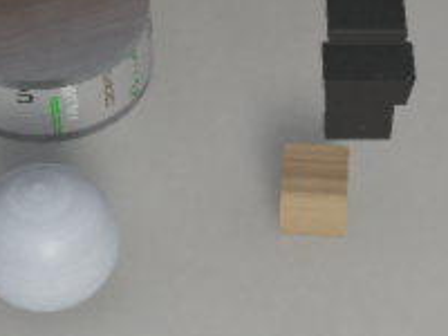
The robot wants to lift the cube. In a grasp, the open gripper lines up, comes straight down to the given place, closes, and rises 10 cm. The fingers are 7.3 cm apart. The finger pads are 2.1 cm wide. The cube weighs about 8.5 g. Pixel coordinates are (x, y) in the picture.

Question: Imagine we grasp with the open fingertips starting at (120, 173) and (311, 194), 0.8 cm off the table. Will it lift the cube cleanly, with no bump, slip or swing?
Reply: No
